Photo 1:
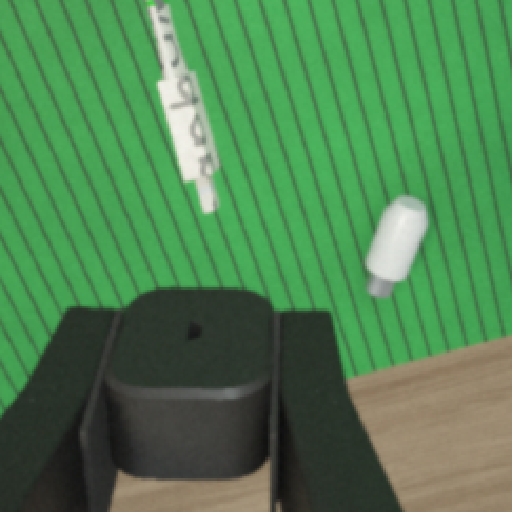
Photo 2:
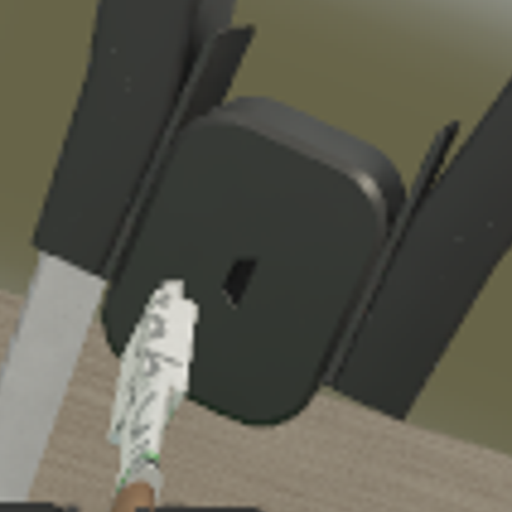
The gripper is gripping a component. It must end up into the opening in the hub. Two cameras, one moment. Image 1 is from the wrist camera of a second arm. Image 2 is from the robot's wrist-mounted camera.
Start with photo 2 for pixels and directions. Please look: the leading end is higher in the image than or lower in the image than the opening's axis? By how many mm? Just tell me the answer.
2.6 mm higher
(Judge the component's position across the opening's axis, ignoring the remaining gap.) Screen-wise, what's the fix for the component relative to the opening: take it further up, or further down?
Take it further down on the screen.
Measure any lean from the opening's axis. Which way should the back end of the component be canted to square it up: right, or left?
It should be canted left.
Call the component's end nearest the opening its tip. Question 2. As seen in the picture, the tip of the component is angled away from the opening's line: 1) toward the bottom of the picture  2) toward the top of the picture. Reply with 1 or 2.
2
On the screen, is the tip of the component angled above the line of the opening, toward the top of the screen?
Yes
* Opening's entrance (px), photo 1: (194, 330)
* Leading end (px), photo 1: (212, 208)
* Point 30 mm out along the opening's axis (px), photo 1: (189, 159)
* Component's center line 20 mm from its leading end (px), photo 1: (177, 80)
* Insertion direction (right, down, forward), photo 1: [-0.02, 0.93, 0.38]
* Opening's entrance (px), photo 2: (237, 279)
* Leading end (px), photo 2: (164, 298)
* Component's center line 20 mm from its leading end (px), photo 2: (147, 413)
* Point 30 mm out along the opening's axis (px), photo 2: (172, 342)
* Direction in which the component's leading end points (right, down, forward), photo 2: [0.00, -0.45, 0.89]
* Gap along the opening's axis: 22.5 mm
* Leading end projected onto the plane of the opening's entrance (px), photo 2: (214, 255)
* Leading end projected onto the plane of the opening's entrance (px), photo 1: (215, 335)
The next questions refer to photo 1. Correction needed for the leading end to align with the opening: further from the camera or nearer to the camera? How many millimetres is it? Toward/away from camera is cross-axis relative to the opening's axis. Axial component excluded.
1.6 mm further
